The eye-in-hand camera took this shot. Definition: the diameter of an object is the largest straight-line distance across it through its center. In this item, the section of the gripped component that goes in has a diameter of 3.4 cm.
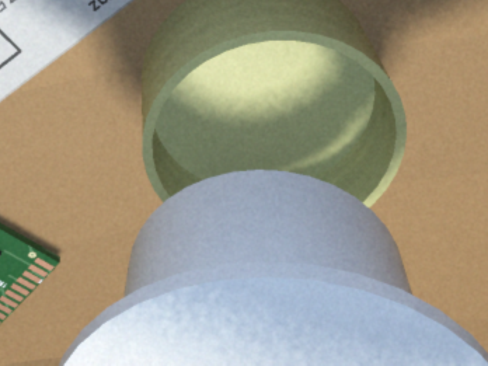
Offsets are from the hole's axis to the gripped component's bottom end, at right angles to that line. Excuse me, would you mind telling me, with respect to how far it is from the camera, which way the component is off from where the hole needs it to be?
Too far from the camera
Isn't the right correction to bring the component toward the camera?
Yes
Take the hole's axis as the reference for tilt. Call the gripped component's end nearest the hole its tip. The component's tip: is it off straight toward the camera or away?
Away, by 4°.
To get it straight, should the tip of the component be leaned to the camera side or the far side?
Lean it 4° to the camera side.
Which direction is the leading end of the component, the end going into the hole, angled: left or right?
right
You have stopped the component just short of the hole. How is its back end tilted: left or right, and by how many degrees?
Left, 5°
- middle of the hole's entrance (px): (272, 146)
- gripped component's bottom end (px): (262, 283)
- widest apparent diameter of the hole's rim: 244 px
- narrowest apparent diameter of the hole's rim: 195 px
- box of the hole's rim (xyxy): [152, 40, 395, 238]
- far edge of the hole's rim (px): (291, 236)
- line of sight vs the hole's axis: 37 degrees
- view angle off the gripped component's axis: 42 degrees
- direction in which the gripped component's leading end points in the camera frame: [0.13, -0.41, 0.90]
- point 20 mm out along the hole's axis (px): (298, 245)
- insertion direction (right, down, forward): [0.04, -0.46, 0.89]
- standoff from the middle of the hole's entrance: 18.8 mm
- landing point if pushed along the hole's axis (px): (244, 188)
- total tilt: 6 degrees
